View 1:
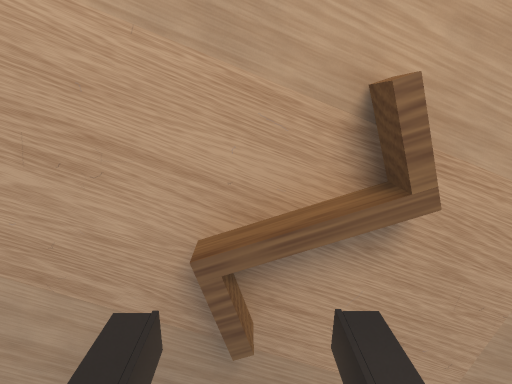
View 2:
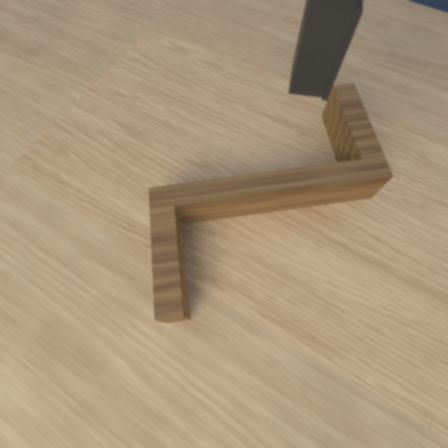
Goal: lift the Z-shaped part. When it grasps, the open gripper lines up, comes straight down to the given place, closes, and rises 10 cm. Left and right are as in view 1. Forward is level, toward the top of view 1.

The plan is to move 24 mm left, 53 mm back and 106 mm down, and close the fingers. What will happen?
It's held firmly, and lifts cleanly.

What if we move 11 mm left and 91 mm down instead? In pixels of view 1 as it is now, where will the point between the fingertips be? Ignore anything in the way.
(231, 228)

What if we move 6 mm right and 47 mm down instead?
(259, 262)

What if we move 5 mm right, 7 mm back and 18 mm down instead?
(260, 311)

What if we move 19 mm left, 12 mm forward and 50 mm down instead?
(211, 238)
